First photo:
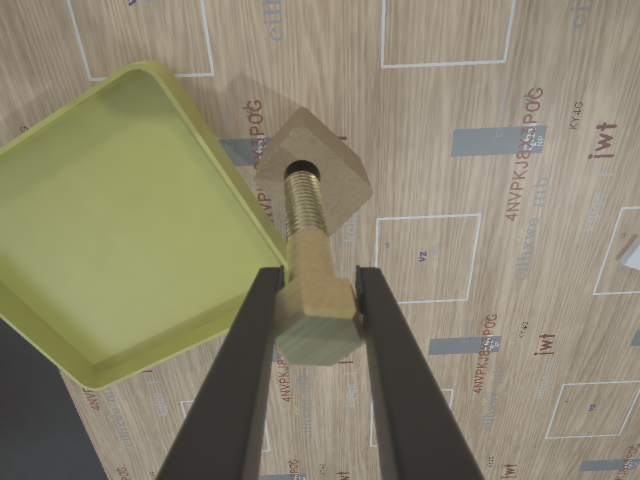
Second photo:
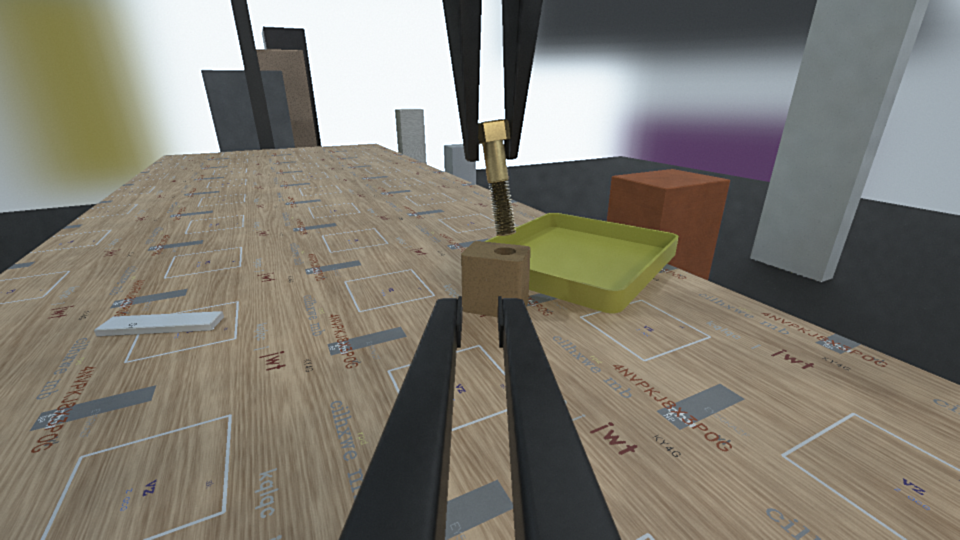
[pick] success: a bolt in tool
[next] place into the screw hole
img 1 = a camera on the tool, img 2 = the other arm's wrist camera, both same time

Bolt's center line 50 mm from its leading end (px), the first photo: [310, 265]
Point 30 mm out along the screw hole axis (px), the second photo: [505, 213]
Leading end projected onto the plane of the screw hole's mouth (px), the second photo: [505, 251]
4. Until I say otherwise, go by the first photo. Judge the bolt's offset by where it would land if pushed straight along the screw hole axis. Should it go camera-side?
No.
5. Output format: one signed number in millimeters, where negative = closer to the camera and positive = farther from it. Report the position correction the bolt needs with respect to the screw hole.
1
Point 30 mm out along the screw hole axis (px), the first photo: [300, 202]
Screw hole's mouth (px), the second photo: [505, 251]
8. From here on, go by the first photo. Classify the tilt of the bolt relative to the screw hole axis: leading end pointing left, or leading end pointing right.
Left
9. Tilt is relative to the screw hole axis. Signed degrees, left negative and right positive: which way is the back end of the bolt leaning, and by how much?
+5°
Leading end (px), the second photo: [505, 234]
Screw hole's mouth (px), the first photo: [302, 177]
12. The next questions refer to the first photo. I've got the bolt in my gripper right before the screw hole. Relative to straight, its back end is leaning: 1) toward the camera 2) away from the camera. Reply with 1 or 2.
2
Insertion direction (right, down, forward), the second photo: [0.01, 0.92, 0.39]
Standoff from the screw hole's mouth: 14 mm
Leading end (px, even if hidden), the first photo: [301, 186]
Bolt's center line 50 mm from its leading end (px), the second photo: [496, 166]
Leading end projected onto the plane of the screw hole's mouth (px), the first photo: [302, 175]
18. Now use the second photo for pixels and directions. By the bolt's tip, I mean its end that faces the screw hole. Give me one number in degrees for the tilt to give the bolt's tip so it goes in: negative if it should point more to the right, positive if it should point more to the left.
+9°
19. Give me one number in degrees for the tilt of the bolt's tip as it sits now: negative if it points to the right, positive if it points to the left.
-9°
